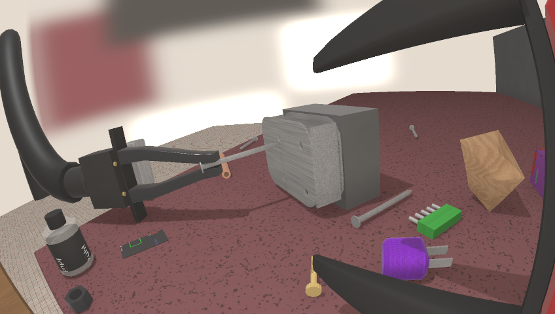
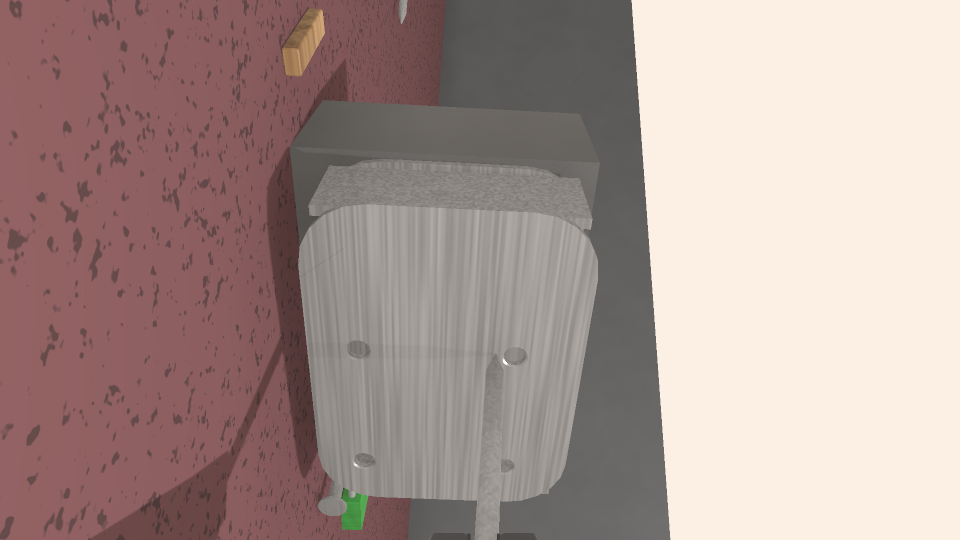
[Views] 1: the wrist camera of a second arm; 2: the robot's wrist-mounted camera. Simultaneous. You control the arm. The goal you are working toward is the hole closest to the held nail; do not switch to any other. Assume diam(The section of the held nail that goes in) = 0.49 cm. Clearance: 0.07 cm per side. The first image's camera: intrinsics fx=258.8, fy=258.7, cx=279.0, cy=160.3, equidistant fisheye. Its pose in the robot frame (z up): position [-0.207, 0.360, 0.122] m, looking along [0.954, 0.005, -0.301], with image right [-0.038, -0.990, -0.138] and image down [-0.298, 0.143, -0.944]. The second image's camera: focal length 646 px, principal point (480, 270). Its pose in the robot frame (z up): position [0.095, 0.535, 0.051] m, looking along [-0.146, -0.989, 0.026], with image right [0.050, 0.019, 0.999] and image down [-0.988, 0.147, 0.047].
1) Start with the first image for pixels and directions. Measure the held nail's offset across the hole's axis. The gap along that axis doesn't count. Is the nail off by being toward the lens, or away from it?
Away from the lens, 2.2 mm.

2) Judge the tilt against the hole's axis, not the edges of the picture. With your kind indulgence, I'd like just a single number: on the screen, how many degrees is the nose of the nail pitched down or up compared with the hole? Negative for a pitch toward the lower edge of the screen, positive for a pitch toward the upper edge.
+3°

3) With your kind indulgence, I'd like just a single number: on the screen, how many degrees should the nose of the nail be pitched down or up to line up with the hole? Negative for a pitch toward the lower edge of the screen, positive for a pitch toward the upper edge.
-3°

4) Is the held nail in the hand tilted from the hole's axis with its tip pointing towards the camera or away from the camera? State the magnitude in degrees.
Towards, 1°

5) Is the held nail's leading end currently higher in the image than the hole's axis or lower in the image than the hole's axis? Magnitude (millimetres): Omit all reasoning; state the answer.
Lower, 5.2 mm
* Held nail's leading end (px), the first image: (279, 143)
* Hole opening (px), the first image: (278, 138)
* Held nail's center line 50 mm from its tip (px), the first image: (231, 157)
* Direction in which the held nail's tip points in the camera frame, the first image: [0.89, -0.29, 0.35]
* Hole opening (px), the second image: (515, 357)
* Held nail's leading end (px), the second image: (495, 354)
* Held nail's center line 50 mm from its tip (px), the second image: (488, 500)
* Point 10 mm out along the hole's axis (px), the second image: (516, 381)
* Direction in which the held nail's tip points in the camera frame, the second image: [0.05, -0.52, 0.86]
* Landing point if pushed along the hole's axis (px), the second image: (495, 354)
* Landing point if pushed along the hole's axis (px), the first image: (279, 143)
